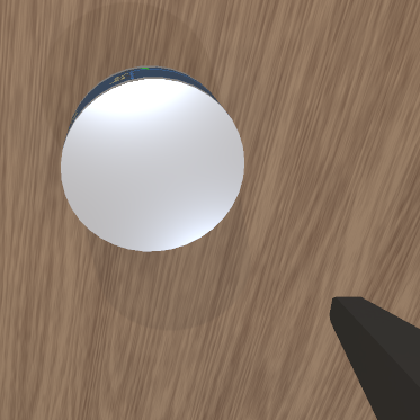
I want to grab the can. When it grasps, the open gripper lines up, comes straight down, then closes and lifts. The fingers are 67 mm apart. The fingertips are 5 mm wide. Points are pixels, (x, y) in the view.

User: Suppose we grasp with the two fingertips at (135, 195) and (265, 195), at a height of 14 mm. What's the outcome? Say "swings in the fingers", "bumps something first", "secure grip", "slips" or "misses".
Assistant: bumps something first
